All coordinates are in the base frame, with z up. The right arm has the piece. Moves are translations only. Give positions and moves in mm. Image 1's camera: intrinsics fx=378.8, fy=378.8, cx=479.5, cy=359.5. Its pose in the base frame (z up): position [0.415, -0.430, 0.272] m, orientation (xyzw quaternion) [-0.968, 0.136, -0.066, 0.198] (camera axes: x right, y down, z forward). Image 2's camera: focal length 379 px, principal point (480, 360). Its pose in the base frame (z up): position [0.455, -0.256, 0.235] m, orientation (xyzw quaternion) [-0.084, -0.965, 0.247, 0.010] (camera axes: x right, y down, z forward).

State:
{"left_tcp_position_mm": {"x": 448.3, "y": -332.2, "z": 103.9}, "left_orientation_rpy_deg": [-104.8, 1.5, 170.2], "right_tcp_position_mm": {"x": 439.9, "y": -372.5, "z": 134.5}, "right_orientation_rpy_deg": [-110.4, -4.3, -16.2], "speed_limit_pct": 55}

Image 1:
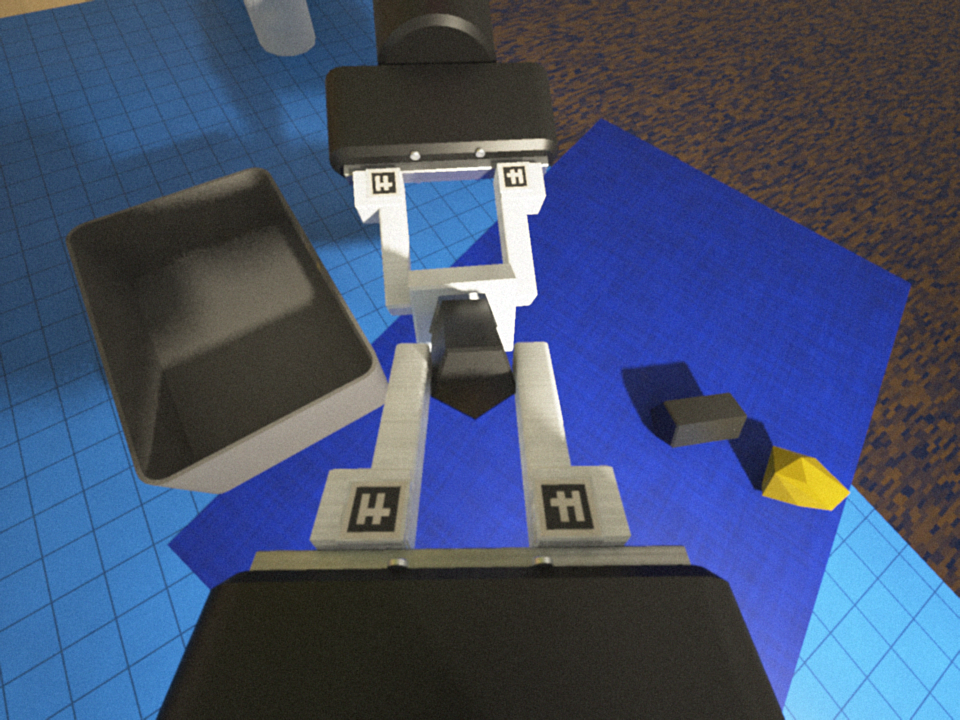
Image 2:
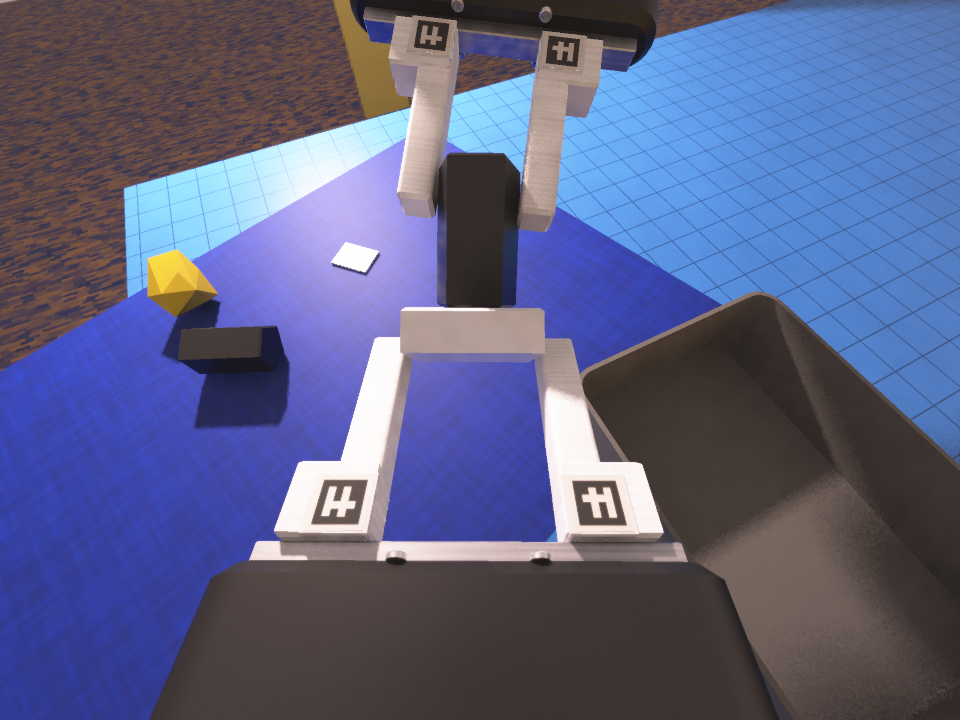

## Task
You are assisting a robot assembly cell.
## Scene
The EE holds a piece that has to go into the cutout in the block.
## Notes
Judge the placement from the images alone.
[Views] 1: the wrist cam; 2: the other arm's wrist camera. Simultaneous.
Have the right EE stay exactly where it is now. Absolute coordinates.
{"x": 439.9, "y": -372.5, "z": 134.5}
